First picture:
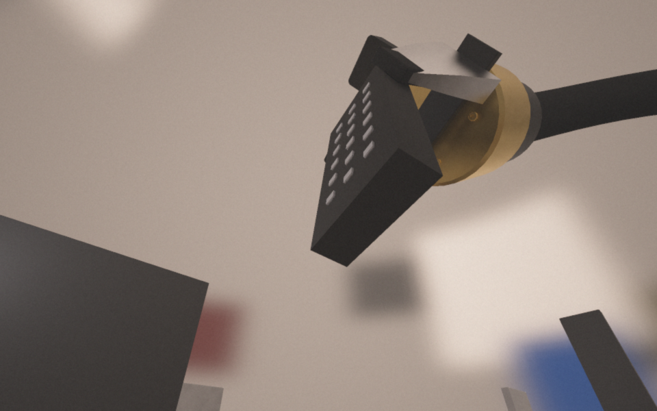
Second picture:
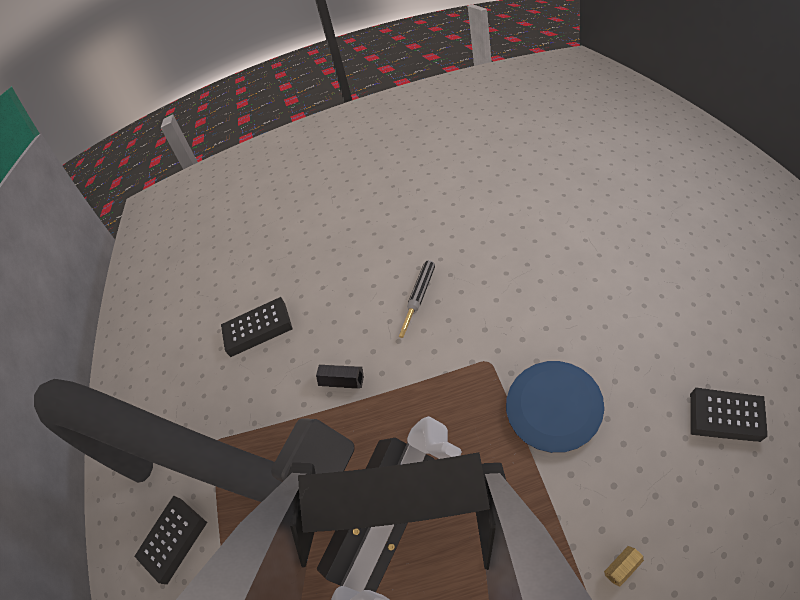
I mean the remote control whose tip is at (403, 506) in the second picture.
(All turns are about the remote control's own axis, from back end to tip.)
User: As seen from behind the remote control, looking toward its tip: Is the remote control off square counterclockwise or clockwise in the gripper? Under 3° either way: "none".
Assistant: Counterclockwise

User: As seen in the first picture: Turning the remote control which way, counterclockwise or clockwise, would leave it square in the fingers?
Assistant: Counterclockwise

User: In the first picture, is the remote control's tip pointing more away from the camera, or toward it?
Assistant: Toward

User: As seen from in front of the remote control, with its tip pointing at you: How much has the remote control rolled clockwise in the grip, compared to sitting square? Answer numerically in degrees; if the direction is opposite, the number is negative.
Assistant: 8

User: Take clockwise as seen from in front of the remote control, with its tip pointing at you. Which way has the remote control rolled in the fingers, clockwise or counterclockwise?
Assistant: Clockwise
